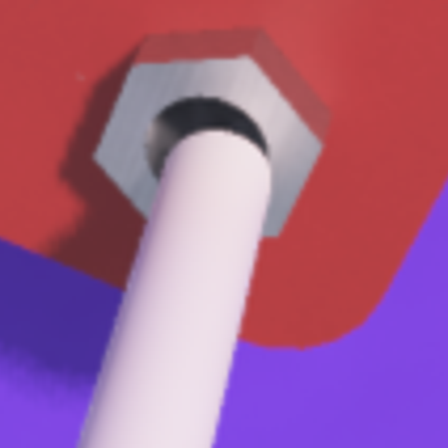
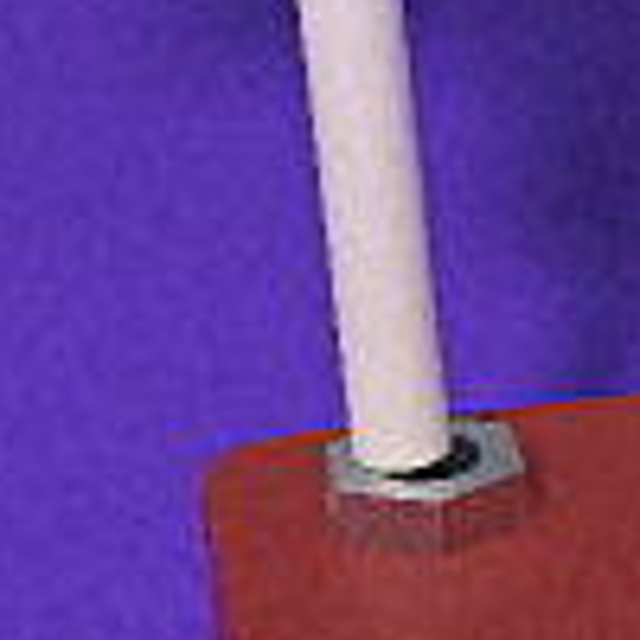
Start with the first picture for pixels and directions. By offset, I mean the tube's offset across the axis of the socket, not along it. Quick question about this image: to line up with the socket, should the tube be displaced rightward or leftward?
It should be displaced leftward.

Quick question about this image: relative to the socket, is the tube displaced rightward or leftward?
It's displaced rightward.

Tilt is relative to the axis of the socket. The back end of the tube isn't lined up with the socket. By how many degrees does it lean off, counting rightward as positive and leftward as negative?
+2.7°

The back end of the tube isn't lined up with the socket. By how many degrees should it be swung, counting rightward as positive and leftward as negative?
-2.7°

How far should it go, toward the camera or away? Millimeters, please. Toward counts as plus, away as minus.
+1.9 mm

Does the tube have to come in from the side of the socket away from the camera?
Yes
